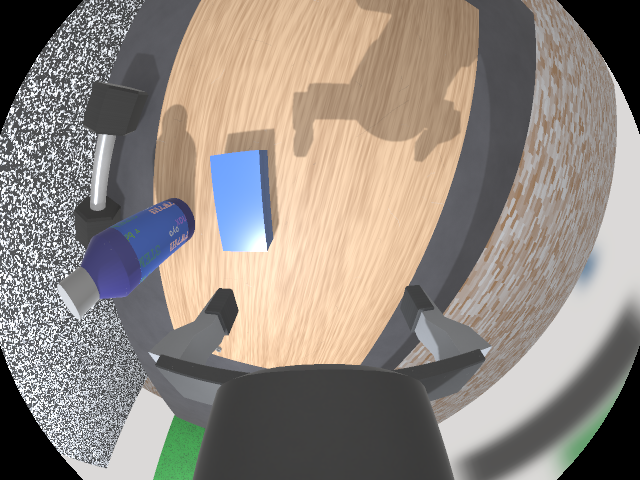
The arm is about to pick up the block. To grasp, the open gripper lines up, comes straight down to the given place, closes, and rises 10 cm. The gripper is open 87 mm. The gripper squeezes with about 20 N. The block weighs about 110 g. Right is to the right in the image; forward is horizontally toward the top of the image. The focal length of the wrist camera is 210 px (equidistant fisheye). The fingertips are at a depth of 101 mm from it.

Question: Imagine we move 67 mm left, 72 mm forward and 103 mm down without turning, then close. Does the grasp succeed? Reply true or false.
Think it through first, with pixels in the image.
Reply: Open fingertips: [200, 159] and [289, 149]
Their height above the table: 14 mm
Way in: clear.
The fingers overlap it by 16 mm from their tips.
Width at the pads: 44 mm
Once gripped, the pads press on it head-on.
Weight: about 110 g
Center of mass: [243, 200], 42 mm horizontally from the middle of where it's gripped
The pads can hold that.
Answer: true

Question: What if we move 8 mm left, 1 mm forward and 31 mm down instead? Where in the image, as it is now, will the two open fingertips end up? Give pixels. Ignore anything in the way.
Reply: [239, 268] and [374, 267]

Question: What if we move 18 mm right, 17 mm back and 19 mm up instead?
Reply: [267, 352] and [435, 341]
